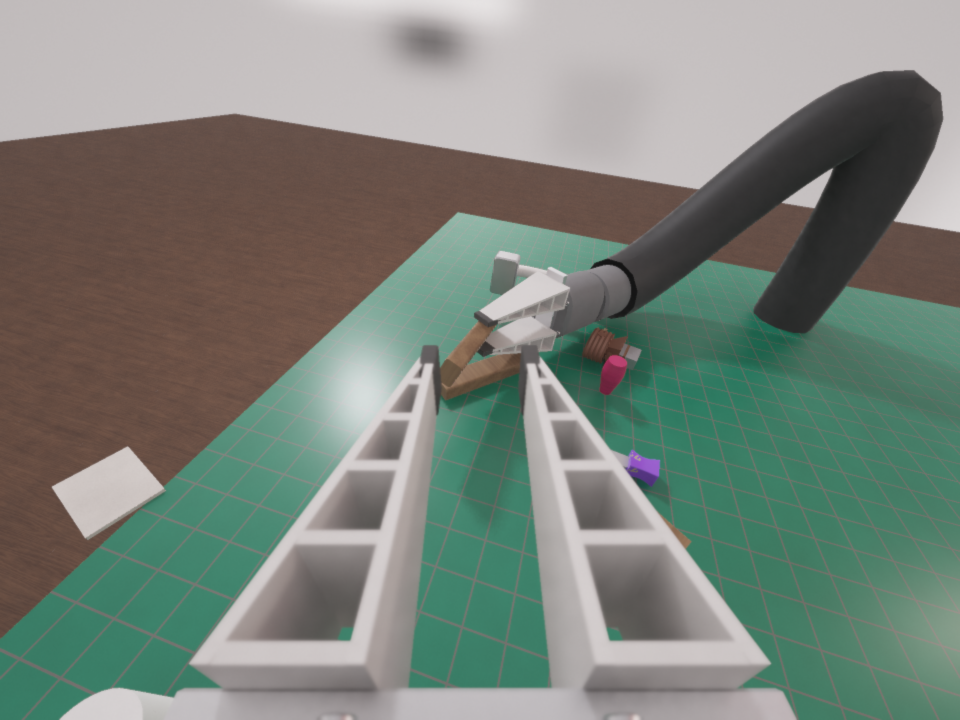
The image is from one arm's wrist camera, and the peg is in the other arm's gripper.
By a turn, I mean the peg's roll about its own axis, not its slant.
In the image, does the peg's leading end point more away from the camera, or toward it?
toward

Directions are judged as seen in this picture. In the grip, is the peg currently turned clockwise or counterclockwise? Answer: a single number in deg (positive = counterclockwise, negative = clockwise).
-21

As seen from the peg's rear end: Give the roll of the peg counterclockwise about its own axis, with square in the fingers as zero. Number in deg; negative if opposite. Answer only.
+21
